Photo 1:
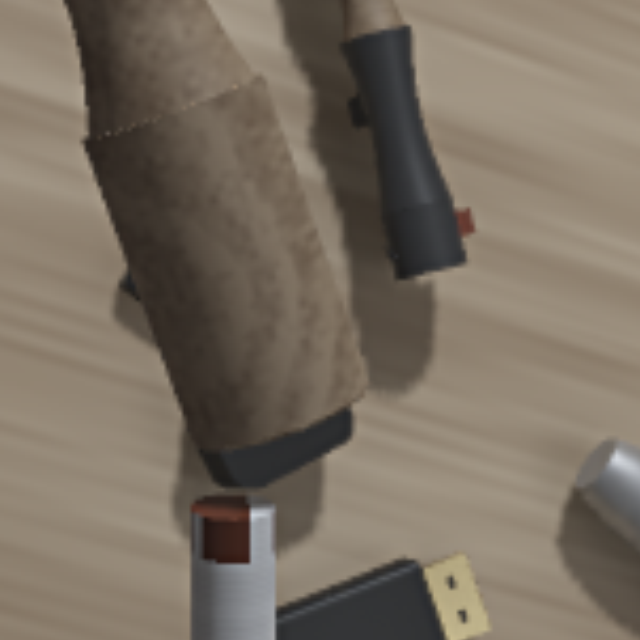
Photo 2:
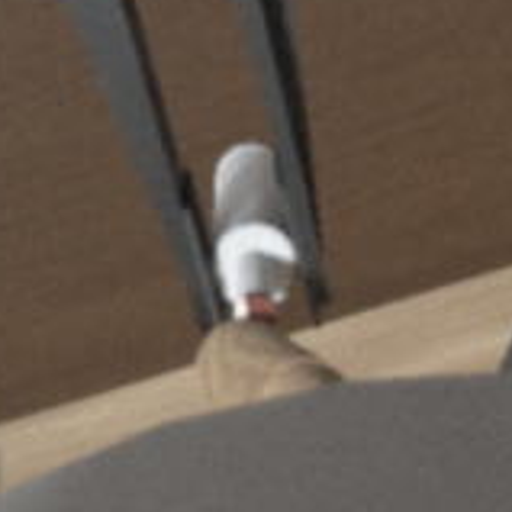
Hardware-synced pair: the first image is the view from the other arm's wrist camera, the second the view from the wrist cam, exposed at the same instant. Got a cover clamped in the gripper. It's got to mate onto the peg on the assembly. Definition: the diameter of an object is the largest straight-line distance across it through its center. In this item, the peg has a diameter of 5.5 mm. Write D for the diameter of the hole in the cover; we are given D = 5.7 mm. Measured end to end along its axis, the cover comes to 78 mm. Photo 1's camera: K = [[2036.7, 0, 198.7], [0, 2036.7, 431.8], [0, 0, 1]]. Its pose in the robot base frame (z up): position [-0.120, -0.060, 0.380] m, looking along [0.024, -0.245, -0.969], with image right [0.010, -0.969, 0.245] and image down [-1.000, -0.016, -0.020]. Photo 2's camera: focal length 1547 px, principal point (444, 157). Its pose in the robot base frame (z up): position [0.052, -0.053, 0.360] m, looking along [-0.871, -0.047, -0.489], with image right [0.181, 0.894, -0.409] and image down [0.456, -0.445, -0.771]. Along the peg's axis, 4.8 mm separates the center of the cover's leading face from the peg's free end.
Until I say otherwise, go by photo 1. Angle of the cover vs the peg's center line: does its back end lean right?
no
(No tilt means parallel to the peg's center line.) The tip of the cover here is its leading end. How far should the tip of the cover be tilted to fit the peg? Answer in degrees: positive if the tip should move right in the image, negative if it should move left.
-20°
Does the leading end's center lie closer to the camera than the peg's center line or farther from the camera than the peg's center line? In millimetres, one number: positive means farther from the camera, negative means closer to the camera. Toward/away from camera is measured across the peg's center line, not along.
+4.3
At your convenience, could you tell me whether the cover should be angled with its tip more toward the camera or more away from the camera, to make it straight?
Away
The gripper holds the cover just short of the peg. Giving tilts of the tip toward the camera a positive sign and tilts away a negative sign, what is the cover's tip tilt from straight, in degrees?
+3°
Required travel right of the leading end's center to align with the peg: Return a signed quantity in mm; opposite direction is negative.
-3.1
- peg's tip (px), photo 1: (233, 506)
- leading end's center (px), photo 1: (282, 416)
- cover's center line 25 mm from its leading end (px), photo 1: (151, 48)
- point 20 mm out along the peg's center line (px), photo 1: (234, 195)
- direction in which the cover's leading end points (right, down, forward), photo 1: [0.34, 0.92, 0.21]
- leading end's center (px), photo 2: (240, 363)
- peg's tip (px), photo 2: (256, 316)
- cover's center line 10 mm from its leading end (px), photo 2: (267, 383)
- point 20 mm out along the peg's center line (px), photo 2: (257, 362)
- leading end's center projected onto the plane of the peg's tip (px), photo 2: (240, 352)
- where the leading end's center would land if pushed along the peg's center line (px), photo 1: (281, 486)
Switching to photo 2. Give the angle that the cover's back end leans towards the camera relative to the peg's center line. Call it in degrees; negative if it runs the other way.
+2
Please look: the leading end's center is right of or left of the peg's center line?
left
